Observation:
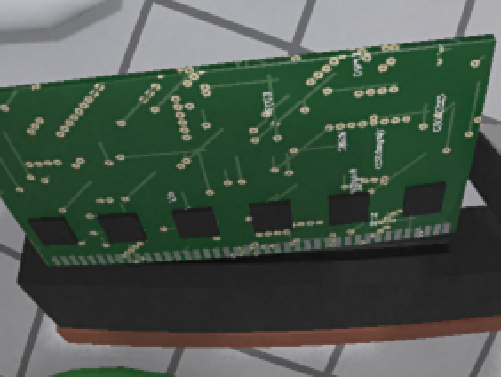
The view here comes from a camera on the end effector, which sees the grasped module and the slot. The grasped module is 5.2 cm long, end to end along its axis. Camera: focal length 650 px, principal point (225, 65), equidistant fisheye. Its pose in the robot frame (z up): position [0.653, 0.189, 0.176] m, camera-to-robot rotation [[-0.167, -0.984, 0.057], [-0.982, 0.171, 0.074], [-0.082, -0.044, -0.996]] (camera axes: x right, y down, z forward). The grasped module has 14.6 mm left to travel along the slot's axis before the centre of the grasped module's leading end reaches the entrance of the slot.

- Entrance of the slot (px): (262, 256)
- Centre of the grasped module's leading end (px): (246, 252)
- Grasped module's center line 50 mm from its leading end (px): (204, 76)
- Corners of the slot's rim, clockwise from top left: (84, 252), (444, 242), (445, 251), (83, 261)
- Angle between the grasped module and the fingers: 65 degrees
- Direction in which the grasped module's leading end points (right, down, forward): [0.14, 0.72, 0.68]
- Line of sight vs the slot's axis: 24 degrees
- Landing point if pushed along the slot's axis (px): (250, 279)

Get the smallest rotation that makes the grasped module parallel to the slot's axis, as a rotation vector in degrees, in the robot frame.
[2, -6, -2]

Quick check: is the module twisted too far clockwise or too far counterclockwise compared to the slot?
counterclockwise

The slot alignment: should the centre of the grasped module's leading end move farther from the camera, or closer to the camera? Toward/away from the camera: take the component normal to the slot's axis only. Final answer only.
Farther

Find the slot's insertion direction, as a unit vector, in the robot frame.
[-0.61, 0.08, -0.79]

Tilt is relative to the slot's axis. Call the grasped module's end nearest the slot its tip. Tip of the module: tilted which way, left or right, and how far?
3° to the right

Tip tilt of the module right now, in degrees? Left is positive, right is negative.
-3°

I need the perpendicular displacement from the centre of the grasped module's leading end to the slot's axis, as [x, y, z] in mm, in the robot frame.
[3.9, -3.3, -3.4]

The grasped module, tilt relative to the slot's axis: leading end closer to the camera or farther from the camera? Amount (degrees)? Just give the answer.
Closer, 6 degrees

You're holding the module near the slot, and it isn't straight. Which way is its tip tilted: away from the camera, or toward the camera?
toward
